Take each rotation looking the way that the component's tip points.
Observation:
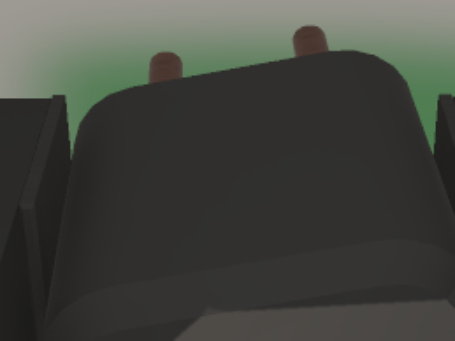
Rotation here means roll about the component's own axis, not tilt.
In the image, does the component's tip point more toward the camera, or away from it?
away

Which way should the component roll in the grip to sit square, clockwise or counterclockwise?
clockwise

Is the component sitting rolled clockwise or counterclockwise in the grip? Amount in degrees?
10° counterclockwise
